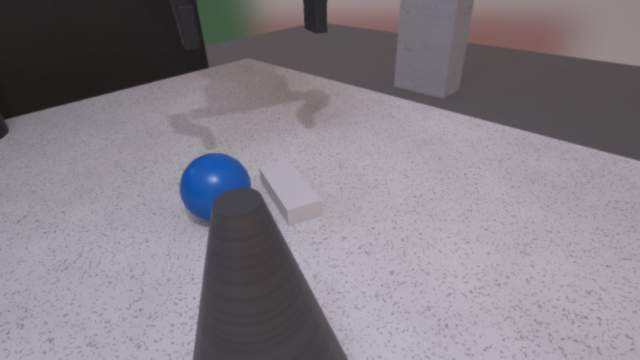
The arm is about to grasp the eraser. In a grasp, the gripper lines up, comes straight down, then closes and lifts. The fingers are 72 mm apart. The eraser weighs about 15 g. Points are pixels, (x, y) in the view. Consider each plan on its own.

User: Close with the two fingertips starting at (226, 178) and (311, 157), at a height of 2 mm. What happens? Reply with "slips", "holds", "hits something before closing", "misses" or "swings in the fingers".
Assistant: misses

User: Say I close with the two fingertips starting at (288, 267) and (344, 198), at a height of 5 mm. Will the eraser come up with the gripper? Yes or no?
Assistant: No

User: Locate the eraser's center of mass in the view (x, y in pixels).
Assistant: (288, 190)
